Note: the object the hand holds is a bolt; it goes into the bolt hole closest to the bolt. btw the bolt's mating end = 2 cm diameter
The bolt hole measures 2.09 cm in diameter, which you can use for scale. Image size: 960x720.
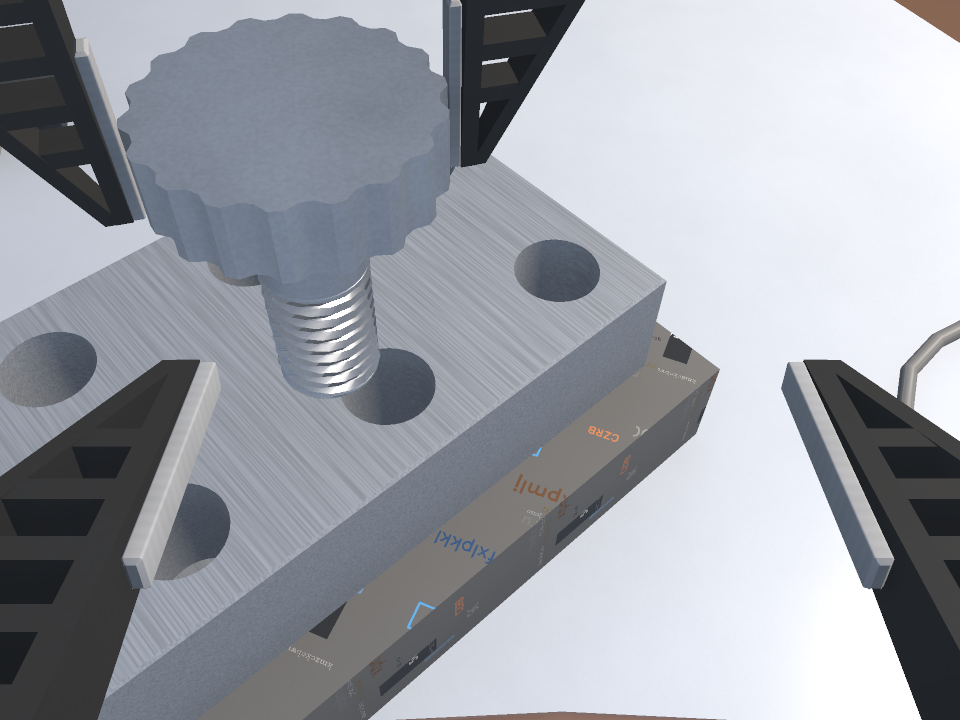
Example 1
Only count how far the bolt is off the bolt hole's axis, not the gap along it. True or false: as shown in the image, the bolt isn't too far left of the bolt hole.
False
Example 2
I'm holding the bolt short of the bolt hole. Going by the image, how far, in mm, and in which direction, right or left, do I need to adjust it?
11.0 mm, right
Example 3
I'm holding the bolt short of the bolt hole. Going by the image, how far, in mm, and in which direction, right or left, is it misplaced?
11.0 mm, left
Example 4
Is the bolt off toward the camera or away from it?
toward
